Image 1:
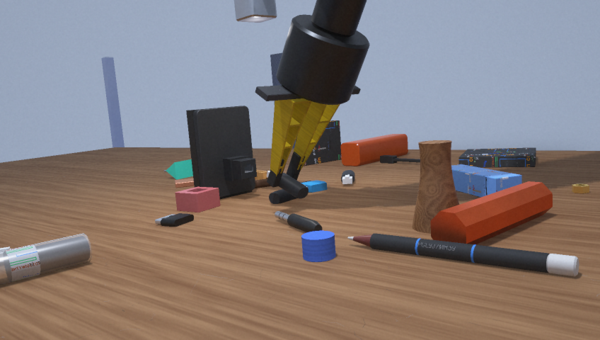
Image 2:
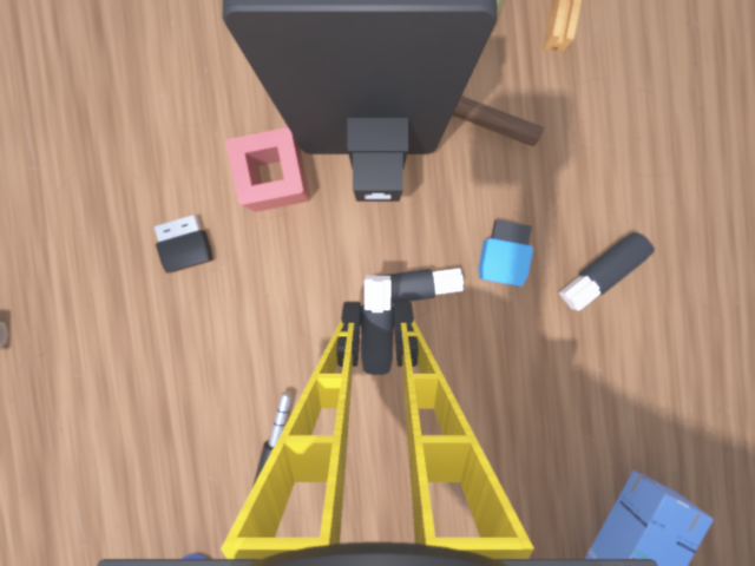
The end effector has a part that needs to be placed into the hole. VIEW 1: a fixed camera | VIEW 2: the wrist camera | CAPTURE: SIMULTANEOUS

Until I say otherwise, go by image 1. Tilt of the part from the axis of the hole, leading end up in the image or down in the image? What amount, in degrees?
20° up

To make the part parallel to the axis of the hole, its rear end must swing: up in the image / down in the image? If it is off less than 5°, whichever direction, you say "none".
Up

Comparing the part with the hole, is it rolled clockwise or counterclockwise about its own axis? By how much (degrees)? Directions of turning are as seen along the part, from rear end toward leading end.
0°

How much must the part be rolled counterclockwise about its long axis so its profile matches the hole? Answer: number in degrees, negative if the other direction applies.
0

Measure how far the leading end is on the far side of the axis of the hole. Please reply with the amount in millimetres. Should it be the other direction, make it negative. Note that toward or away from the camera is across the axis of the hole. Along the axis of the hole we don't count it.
0.5

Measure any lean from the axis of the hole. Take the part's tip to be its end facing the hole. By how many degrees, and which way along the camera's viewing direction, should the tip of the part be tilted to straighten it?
4° away from the camera
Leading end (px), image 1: (271, 172)
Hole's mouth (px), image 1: (248, 169)
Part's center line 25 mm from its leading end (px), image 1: (286, 182)
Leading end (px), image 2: (377, 277)
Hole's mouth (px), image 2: (377, 196)
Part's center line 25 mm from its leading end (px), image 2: (377, 325)
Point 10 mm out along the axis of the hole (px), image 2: (377, 218)
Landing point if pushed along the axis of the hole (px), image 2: (377, 197)
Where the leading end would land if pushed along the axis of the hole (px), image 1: (249, 171)

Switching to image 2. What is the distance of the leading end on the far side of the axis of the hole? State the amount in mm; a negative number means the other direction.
2.4

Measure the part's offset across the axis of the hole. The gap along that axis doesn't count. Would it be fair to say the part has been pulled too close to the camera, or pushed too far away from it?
pushed

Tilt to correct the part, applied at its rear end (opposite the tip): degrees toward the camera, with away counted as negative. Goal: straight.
20°

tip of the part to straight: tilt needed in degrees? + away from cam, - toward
+20°
